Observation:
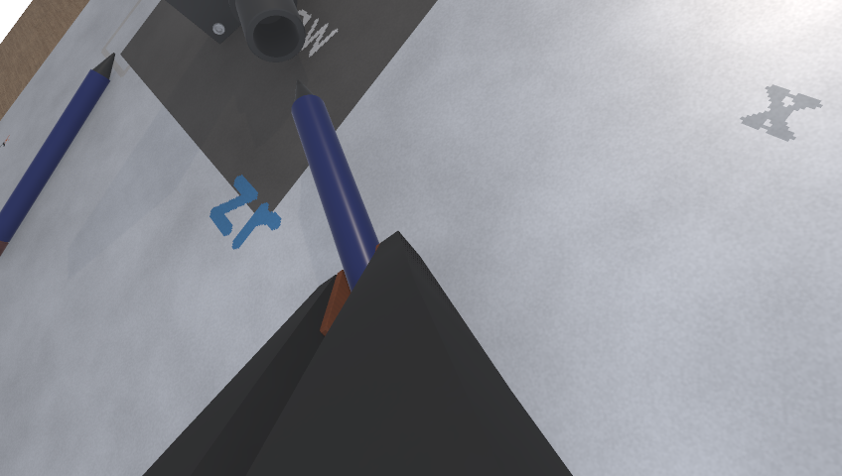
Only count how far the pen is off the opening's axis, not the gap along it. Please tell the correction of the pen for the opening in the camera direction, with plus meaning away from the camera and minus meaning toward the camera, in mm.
+1.2 mm

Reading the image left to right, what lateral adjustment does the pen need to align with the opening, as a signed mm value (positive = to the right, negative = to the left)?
-1.6 mm

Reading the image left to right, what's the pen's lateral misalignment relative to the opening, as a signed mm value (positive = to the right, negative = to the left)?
+1.6 mm

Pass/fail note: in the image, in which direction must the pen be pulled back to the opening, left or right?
Left
